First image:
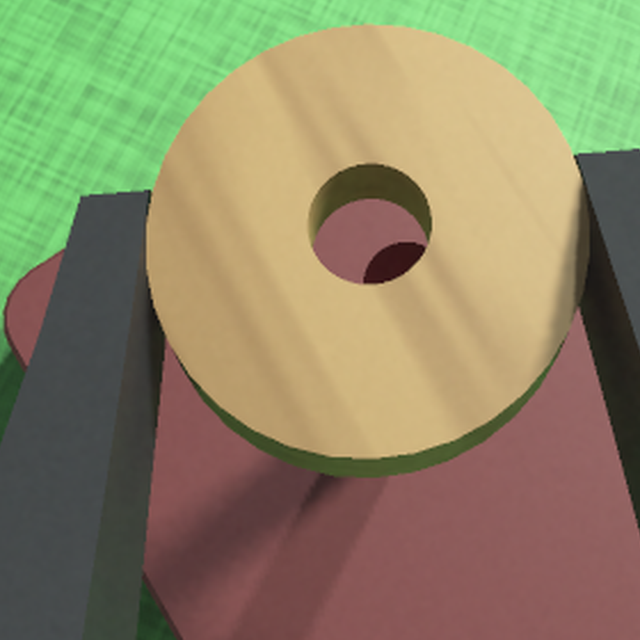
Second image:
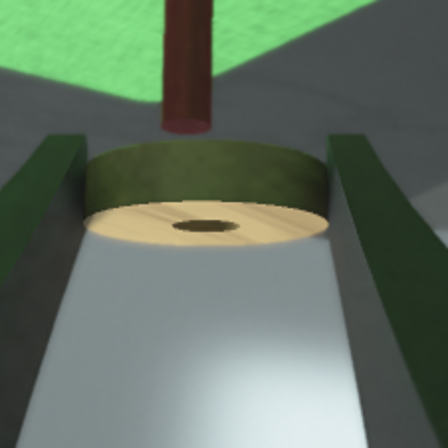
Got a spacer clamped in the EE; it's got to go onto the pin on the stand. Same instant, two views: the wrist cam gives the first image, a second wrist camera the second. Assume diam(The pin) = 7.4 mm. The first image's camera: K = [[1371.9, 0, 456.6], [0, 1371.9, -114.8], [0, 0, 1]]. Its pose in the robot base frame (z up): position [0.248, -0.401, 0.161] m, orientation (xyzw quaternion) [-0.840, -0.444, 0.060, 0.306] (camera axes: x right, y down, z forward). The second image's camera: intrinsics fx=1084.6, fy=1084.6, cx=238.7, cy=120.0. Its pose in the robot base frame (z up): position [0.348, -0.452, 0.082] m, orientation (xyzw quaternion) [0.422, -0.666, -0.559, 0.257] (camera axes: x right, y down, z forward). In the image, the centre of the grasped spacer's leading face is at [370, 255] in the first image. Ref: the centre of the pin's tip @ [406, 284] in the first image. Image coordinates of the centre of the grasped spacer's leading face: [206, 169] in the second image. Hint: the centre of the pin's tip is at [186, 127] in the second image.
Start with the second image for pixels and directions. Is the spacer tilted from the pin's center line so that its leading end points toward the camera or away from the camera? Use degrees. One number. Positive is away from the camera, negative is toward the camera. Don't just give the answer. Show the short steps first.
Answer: Leading end at [206, 169]
10 mm back along its center line: [206, 239]
If it were straight, that would be at [205, 239]
The difference has a component of 0.7 px away from the camera
At about 1.54 px/mm, that's 0.7 / 1.54 = 0.5 mm
Its rear end leans asin(0.5 / 10) = 3° that way, so its leading end points toward the camera
=> -3
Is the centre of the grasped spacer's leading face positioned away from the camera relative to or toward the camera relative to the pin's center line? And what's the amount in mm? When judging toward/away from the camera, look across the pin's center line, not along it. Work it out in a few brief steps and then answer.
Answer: The second image: leading end at [206, 169], pin at [186, 127]
The first image: leading end at [370, 255], pin at [406, 284]
Let g be the gap along the axis, d the offset away from the second image's camera, and s the offset to the right in the second image
s ≈ 3.0 mm
In the second image it looks 6.0 mm out along the axis: 0.95 g + 0.31 d = 6.0
In the first image it looks 2.0 mm out along the axis: 0.24 g + 0.96 d - 0.13 s = 2.0
Solving: g = 6.0 mm, d = 1.0 mm
=> Away, 1.0 mm
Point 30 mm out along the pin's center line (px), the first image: [416, 172]
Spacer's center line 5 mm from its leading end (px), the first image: [370, 235]
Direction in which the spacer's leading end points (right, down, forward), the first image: [-0.05, 0.54, 0.84]
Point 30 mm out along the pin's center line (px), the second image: [181, 340]
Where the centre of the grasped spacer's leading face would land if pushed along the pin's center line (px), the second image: [207, 129]
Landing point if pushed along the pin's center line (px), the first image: [370, 274]
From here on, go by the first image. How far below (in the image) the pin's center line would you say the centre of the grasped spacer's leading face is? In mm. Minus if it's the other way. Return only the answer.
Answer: -0.9
